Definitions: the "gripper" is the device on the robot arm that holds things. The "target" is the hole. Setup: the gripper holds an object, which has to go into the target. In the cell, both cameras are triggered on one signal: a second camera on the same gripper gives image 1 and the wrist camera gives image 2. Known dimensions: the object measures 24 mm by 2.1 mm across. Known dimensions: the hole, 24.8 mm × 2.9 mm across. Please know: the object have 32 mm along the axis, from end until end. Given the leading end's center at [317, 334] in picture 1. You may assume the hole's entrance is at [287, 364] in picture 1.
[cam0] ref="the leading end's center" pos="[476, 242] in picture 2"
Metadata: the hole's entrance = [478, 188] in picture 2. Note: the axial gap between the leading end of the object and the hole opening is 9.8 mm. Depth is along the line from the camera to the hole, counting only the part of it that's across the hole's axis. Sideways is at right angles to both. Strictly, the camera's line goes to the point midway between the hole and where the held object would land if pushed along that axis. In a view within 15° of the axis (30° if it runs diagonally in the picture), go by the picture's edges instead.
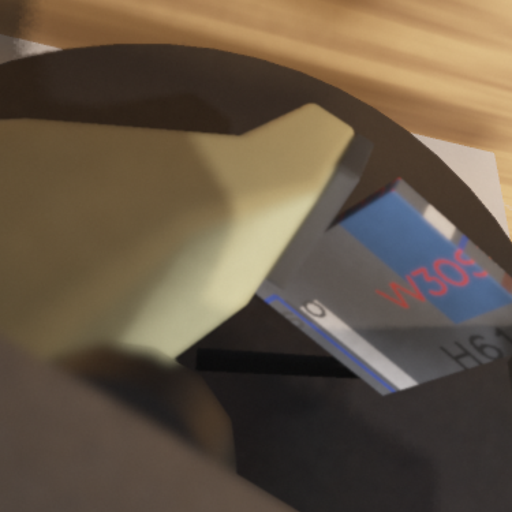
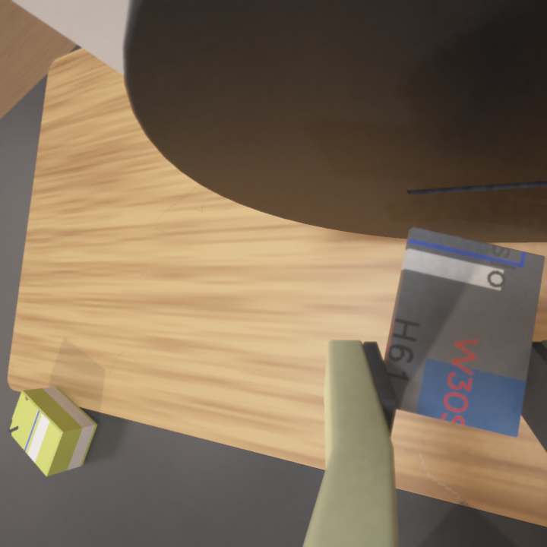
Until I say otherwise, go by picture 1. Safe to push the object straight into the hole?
Not yet. Swing the object's tail end 6.7 deg left and 4.1 deg up in the image, pivoting on its leading end. Twist it 29.8 deg counterclockwise, as seen from its tail end. Shift the object 0.9 mm down in the image. Then slide it straight in.
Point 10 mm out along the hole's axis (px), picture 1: [318, 340]
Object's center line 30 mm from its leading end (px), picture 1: [469, 265]
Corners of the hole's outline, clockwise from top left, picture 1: [197, 347], [367, 358], [368, 379], [195, 370]
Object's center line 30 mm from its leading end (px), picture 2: [447, 408]
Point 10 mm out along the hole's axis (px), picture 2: [476, 242]
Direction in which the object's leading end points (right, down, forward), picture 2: [0.22, -0.97, 0.12]
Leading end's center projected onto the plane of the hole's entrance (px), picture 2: [478, 189]
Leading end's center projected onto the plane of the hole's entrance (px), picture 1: [287, 357]

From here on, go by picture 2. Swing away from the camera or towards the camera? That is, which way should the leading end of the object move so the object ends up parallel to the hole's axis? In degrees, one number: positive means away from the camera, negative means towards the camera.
-4.5
